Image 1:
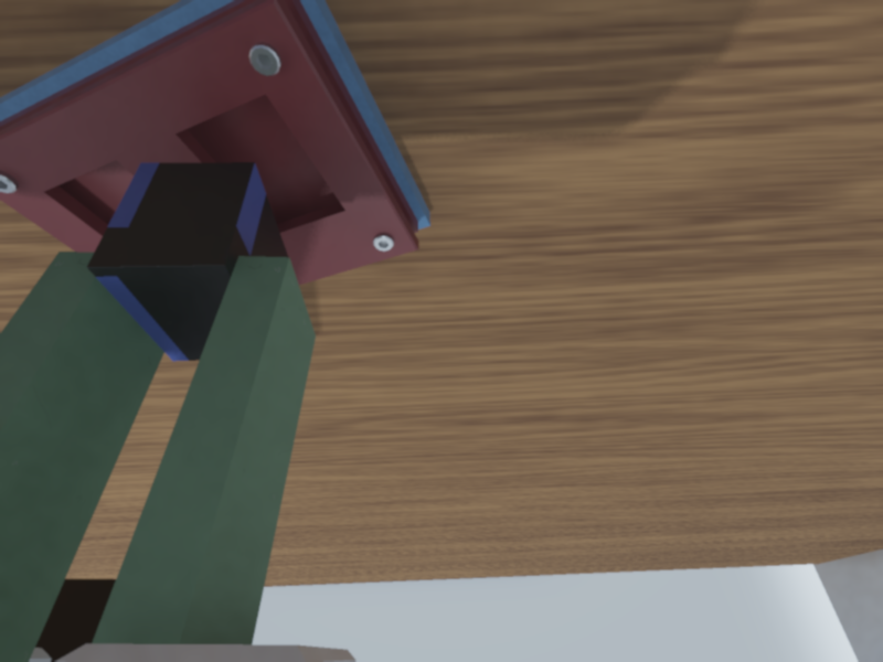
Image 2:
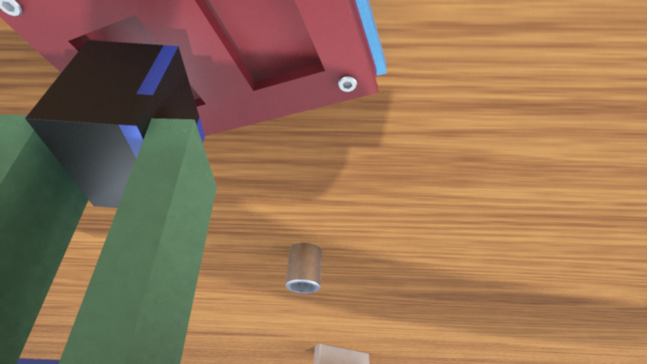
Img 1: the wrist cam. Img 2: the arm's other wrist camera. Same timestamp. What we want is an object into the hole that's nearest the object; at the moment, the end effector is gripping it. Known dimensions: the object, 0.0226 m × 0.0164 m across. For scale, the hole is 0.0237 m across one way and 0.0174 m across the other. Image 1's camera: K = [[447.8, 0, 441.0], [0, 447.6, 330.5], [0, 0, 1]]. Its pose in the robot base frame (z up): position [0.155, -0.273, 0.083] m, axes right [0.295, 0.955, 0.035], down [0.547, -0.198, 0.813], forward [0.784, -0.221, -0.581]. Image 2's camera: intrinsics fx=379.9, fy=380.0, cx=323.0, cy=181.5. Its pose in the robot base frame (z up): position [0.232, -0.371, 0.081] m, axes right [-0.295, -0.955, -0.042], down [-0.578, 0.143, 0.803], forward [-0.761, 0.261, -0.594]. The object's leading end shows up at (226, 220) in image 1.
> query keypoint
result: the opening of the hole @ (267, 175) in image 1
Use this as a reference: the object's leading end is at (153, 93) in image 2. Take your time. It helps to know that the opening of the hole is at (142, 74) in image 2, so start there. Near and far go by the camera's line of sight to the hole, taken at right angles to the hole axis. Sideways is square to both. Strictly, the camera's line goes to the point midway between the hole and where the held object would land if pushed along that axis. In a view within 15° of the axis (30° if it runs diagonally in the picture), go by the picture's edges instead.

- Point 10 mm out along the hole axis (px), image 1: (256, 213)
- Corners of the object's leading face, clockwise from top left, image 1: (140, 162), (254, 162), (291, 265), (203, 266)
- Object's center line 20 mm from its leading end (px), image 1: (196, 316)
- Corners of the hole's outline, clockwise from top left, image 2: (67, 41), (134, 14), (206, 104), (147, 120)
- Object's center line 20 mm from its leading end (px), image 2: (113, 169)
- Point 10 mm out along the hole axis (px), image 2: (126, 105)
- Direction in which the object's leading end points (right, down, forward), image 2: [0.06, -0.79, 0.62]
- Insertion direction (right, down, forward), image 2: [0.04, -0.80, 0.59]
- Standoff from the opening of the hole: 9 mm
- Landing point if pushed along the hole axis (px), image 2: (165, 66)
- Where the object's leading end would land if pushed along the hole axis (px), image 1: (238, 188)
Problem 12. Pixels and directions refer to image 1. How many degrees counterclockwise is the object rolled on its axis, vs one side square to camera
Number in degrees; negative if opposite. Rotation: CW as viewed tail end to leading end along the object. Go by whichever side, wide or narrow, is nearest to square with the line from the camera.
30
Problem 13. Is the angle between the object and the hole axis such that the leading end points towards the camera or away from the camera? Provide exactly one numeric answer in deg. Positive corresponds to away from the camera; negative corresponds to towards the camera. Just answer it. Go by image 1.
-1
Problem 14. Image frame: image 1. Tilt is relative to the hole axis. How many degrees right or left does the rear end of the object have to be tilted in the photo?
2° left.
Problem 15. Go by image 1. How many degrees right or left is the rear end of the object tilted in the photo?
2° right.
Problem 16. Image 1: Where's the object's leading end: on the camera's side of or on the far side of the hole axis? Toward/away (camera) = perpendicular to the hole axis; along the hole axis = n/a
Far side
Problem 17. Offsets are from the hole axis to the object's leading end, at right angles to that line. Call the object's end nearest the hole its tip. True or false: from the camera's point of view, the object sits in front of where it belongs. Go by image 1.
False
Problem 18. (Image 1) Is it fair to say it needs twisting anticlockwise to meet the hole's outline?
Yes
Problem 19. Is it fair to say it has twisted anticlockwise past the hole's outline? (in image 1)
No
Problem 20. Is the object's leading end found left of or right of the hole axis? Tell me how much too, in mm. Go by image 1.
Left, 4 mm
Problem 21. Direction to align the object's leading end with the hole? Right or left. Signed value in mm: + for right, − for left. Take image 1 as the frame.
4
